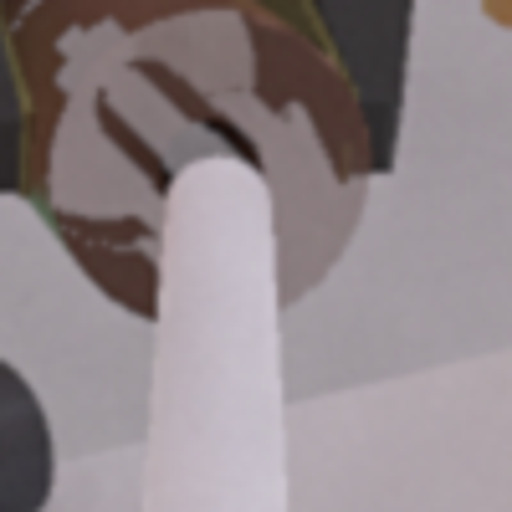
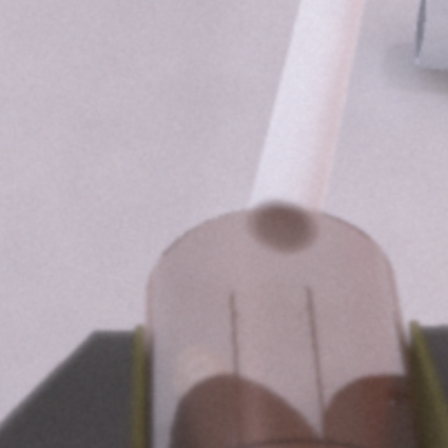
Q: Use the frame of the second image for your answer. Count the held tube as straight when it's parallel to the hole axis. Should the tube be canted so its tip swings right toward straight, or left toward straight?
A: Right
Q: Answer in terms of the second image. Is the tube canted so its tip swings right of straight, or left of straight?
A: Left
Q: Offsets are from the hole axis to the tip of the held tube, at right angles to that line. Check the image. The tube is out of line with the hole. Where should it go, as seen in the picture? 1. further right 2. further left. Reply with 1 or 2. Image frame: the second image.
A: 2
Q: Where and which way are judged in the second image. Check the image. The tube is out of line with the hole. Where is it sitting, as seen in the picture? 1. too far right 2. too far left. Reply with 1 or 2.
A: 1
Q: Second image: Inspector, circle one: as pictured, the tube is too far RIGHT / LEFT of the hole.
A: Right
